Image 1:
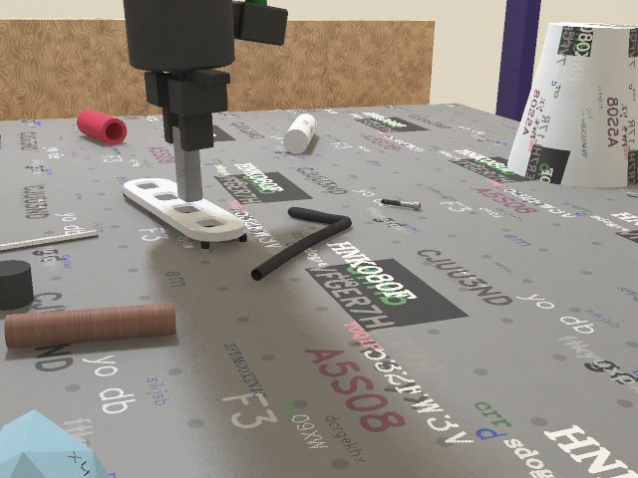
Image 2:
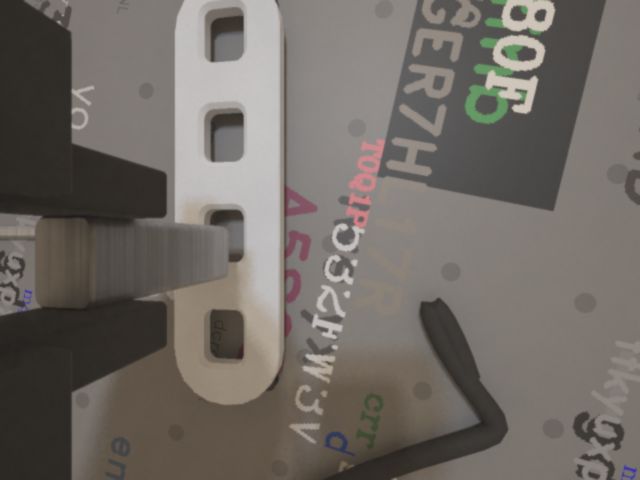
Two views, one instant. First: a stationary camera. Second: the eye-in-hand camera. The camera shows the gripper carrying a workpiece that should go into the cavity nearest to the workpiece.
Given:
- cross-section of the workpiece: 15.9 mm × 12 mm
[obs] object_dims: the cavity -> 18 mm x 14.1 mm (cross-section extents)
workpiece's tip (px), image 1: (190, 198)
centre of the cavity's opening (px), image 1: (187, 208)
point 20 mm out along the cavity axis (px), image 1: (186, 178)
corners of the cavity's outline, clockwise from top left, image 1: (171, 206), (191, 203), (203, 209), (183, 213)
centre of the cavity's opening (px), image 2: (221, 235)
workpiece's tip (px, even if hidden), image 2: (211, 252)
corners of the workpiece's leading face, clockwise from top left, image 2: (195, 228), (227, 228), (227, 276), (195, 276)
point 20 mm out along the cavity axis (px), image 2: (188, 234)
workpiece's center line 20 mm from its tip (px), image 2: (169, 255)
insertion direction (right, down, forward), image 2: [0.15, 0.00, 0.99]
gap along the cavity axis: 7.6 mm
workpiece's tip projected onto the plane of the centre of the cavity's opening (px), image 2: (222, 251)
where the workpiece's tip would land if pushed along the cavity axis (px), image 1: (190, 209)
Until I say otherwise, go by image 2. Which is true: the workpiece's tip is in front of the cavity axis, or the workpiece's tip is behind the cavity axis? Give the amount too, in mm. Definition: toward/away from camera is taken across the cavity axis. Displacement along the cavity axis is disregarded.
0.0 mm
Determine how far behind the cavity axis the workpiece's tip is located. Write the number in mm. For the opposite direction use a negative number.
0.0
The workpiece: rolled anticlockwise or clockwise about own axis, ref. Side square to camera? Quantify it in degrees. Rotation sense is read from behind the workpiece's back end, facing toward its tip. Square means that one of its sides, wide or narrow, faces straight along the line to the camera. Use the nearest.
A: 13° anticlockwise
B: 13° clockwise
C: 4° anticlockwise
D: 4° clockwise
D
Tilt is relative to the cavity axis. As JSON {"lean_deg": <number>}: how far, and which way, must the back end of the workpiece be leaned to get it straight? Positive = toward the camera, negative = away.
{"lean_deg": 3}
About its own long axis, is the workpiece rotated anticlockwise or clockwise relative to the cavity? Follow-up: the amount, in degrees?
0°
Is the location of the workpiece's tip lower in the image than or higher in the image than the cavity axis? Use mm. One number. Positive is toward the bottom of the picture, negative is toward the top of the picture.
5.2
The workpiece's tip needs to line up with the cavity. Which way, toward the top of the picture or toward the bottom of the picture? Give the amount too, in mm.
5.2 mm up
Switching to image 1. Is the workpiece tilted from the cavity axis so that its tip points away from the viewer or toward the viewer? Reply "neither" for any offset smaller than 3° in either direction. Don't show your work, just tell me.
neither
